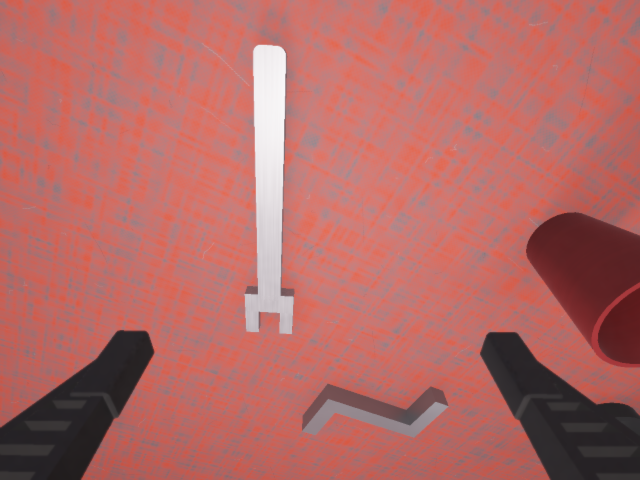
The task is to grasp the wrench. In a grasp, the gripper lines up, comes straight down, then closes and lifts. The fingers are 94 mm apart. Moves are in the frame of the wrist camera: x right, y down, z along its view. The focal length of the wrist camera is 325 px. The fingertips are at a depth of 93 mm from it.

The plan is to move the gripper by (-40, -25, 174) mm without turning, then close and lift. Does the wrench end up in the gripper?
Yes

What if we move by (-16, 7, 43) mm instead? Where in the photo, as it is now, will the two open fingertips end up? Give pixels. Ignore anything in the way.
(167, 325) and (392, 326)

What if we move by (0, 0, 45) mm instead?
(207, 308) and (429, 309)

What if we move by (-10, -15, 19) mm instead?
(151, 280) and (426, 281)
